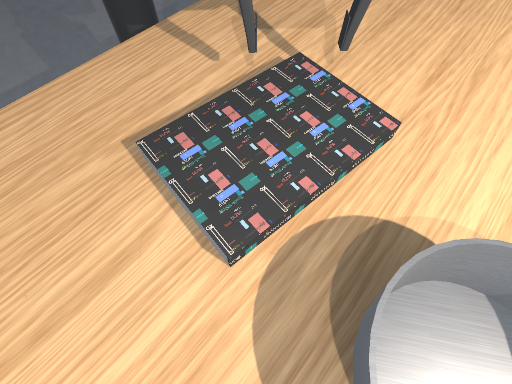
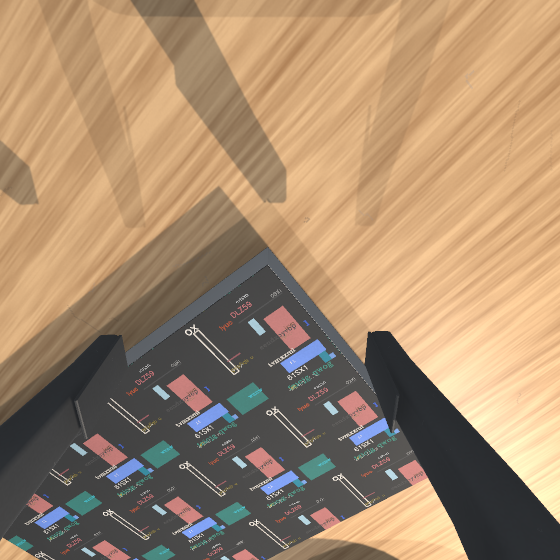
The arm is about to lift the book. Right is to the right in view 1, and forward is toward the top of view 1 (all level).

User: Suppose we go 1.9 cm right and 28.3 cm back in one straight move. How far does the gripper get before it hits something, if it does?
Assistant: About 22.1 cm
